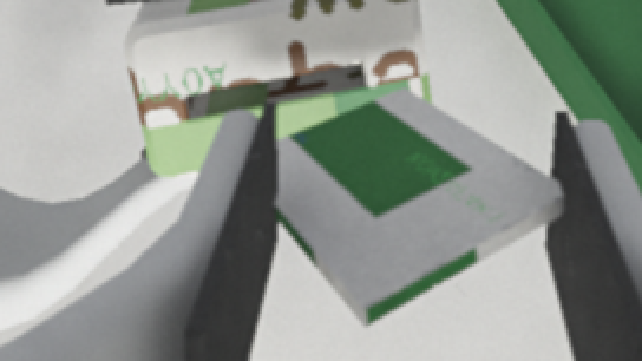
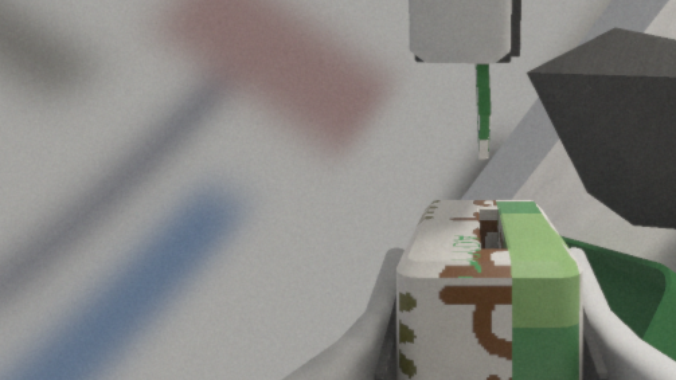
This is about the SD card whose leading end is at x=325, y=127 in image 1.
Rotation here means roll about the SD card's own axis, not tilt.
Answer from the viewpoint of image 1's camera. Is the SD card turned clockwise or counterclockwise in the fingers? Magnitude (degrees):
Counterclockwise, 11 degrees
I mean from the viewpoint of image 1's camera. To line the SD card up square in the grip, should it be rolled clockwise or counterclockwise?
Clockwise
